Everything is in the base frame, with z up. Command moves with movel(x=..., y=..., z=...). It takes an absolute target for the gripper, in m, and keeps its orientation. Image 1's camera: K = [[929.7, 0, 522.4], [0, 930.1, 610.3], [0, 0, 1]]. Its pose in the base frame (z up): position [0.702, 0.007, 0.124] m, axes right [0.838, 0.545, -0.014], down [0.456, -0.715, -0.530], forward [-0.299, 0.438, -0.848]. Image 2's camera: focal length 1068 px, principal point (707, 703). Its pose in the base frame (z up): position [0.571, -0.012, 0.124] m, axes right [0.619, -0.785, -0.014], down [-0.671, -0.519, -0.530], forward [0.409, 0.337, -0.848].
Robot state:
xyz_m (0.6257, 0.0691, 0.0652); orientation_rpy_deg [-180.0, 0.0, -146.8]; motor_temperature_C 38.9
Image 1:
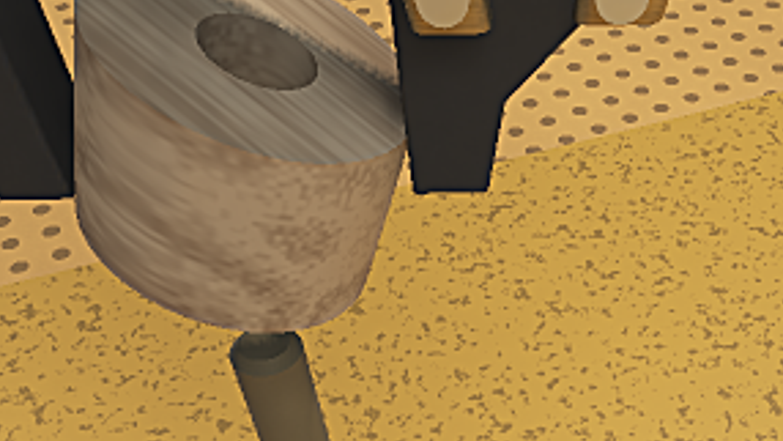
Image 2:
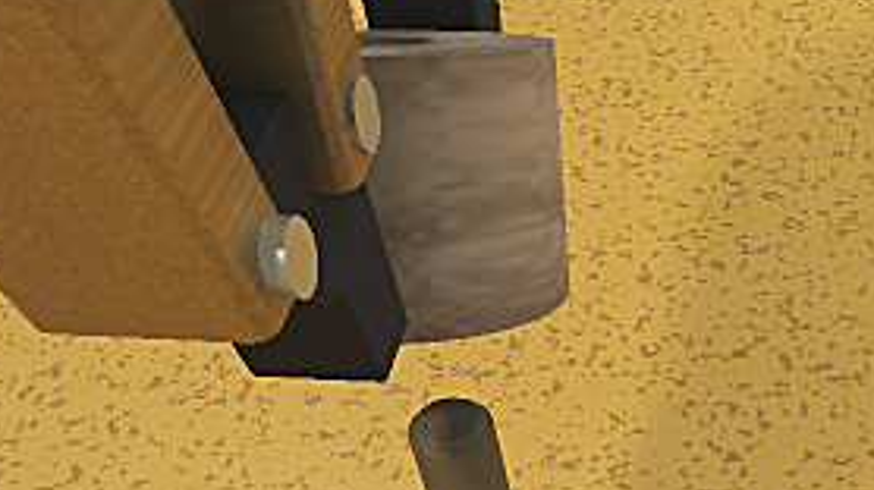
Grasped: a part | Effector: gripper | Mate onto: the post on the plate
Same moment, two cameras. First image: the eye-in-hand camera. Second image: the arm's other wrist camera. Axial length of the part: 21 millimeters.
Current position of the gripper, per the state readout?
(0.6257, 0.0691, 0.0652)
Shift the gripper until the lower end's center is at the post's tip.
movel(x=0.6261, y=0.0684, z=0.0495)
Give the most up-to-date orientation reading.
[-180.0, 0.0, -146.8]
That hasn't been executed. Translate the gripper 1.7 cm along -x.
movel(x=0.6087, y=0.0691, z=0.0652)
